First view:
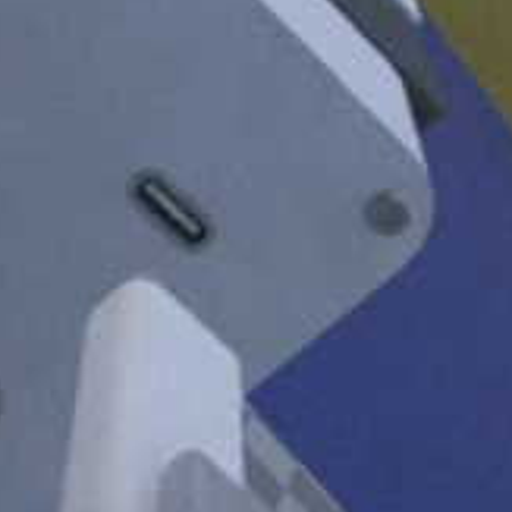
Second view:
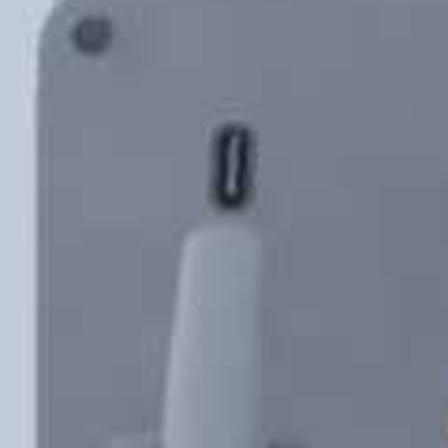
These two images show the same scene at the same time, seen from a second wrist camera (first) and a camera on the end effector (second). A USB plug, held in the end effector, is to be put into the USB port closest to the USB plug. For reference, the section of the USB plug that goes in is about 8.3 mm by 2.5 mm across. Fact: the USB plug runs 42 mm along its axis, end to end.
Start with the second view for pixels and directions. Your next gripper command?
It's lined up and straight, so guide it straight in.
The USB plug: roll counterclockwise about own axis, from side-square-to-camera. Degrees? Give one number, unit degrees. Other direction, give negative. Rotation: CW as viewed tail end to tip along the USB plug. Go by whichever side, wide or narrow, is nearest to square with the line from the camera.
0
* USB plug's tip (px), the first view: [166, 305]
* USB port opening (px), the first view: [172, 211]
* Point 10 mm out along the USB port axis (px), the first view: [169, 258]
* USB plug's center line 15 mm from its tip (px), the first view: [161, 396]
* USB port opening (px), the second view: [232, 168]
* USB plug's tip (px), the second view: [227, 252]
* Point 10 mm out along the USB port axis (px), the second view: [230, 210]
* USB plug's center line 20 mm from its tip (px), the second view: [220, 367]
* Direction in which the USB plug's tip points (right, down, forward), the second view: [0.02, -0.43, 0.90]
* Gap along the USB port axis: 18.9 mm
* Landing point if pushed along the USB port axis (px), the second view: [232, 168]
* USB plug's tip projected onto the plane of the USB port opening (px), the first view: [172, 211]
